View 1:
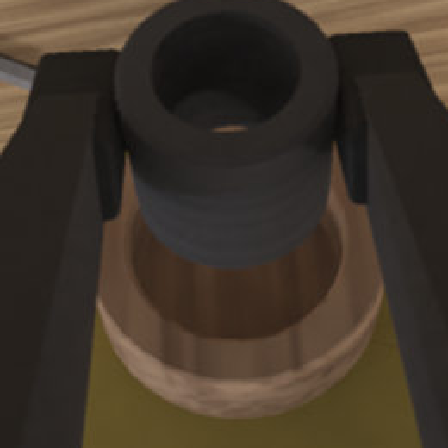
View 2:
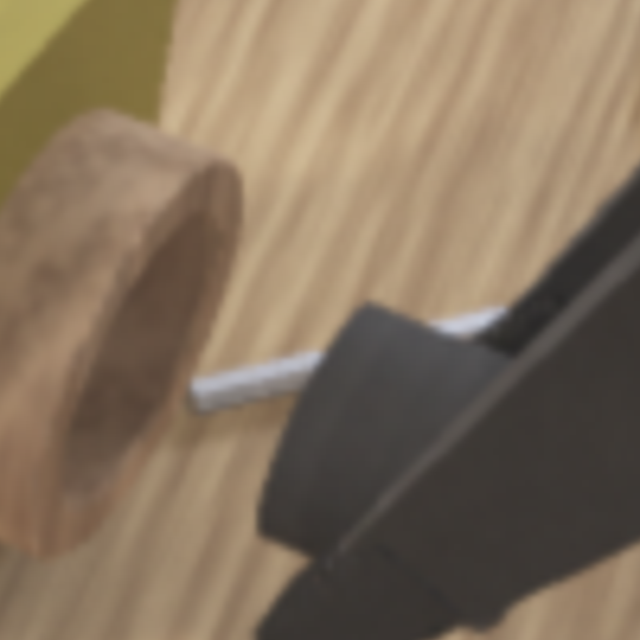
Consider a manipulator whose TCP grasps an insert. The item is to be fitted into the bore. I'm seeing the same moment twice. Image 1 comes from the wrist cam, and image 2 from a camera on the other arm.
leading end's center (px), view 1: (232, 180)
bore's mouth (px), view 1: (236, 235)
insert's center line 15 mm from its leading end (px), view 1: (227, 107)
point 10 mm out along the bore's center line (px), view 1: (233, 197)
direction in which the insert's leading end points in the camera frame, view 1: [0.05, 0.62, 0.78]
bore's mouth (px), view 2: (140, 363)
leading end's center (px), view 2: (317, 421)
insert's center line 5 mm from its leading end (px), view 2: (368, 442)
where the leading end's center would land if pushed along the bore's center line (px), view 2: (143, 347)
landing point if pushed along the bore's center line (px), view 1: (237, 249)
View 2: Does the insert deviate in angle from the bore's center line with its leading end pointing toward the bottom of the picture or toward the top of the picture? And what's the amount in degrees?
0°
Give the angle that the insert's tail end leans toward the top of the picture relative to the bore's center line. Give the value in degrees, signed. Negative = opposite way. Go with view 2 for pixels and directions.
0
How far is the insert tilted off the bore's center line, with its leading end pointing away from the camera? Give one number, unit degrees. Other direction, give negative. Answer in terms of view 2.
0
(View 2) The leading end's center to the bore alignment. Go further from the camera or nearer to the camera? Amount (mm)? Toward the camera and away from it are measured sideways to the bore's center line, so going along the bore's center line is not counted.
2 mm further
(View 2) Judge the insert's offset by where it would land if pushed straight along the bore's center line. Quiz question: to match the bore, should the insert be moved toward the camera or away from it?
Away from it
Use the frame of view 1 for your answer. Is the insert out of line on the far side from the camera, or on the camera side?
On the camera side, 2 mm.
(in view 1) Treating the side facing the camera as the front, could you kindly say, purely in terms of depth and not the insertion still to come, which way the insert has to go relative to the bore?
Toward the back
